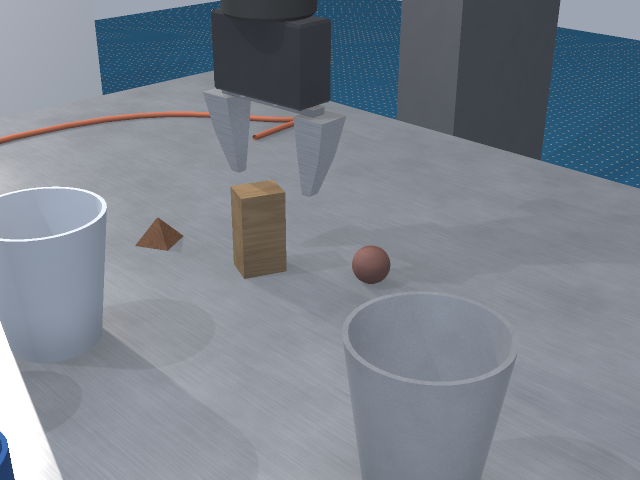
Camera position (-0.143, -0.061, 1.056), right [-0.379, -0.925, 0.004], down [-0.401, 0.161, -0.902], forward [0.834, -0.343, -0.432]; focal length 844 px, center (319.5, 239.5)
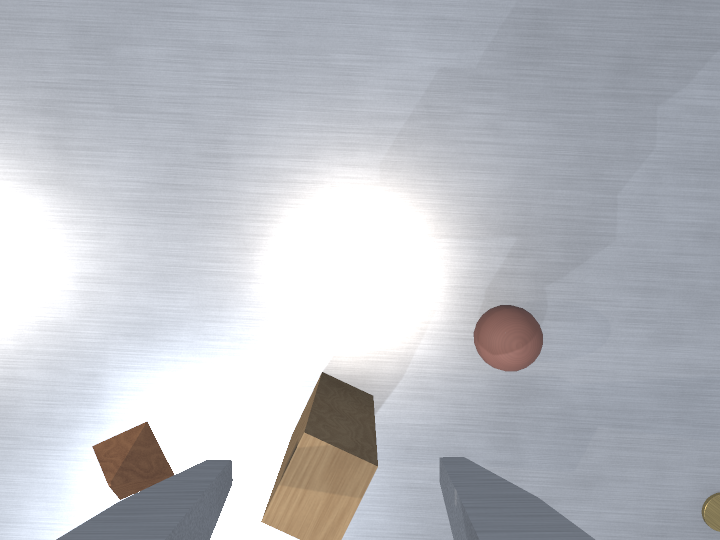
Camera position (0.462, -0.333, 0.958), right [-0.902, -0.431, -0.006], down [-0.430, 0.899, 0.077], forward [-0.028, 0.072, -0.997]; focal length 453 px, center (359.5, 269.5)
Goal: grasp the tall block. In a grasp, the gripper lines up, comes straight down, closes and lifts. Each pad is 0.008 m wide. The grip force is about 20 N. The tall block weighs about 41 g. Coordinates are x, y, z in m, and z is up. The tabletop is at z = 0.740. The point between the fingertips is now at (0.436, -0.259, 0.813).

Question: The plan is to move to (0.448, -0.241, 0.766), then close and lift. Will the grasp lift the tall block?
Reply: Yes

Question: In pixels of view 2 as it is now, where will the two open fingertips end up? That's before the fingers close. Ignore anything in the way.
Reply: (221, 440) and (379, 438)

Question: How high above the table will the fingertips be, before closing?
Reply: 0.026 m

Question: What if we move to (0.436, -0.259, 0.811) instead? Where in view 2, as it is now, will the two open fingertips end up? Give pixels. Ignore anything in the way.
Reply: (233, 468) and (438, 466)

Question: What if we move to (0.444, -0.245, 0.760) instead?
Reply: (237, 431) and (390, 429)
